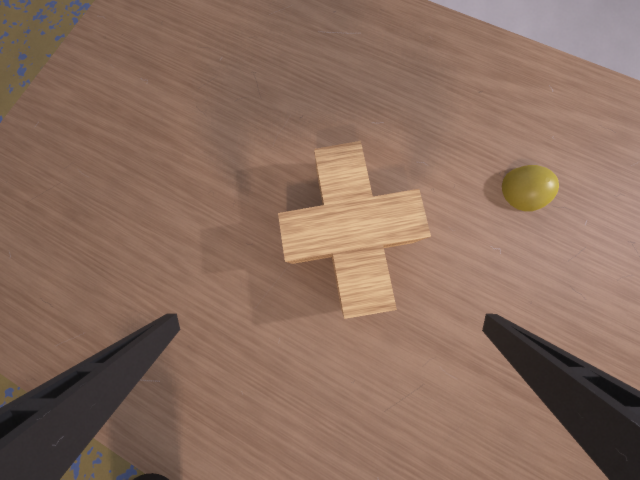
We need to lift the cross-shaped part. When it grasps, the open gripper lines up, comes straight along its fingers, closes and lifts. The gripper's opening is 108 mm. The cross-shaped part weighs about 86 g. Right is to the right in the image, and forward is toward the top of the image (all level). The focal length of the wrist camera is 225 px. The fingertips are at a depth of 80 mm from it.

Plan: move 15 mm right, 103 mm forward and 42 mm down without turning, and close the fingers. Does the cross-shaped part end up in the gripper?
No

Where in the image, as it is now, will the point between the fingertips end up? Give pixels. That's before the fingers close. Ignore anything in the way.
(351, 128)
